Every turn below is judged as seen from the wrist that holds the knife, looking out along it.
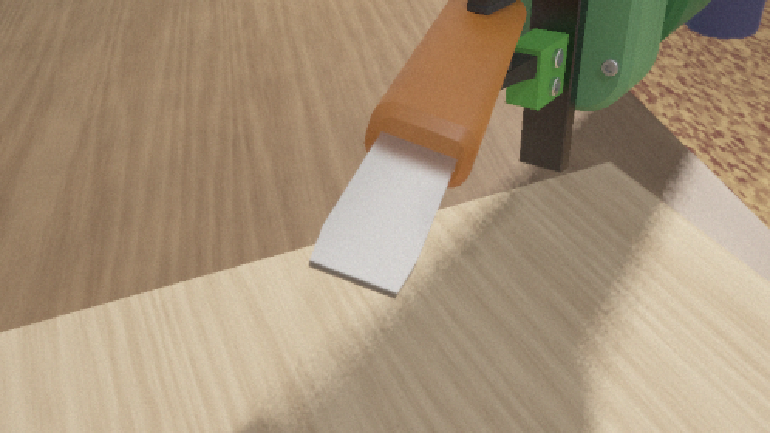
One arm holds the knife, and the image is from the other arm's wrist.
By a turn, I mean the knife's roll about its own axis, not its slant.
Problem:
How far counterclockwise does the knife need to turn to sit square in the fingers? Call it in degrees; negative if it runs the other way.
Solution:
-17
